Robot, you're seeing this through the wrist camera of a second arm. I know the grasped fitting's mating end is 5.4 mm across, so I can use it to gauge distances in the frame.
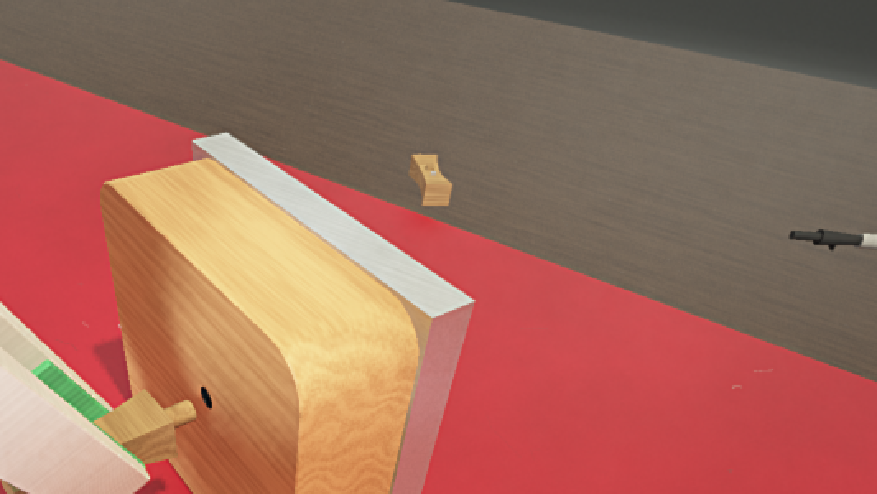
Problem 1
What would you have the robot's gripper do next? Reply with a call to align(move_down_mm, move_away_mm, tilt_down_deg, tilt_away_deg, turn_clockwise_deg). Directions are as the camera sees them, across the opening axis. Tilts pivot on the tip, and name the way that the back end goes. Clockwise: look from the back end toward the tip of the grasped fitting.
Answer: align(-1.3, 3.5, -2, 2, 0)
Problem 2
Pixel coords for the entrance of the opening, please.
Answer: (206, 397)
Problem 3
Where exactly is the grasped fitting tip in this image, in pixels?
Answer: (190, 409)
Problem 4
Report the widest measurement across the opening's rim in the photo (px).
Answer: 24
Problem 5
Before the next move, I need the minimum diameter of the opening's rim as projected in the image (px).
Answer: 8
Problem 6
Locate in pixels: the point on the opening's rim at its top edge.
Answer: (201, 386)
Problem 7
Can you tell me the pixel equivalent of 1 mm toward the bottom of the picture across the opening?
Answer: 4.0
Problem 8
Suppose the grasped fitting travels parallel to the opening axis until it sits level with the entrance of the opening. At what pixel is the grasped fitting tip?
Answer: (212, 401)
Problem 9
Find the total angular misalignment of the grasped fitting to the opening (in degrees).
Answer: 3
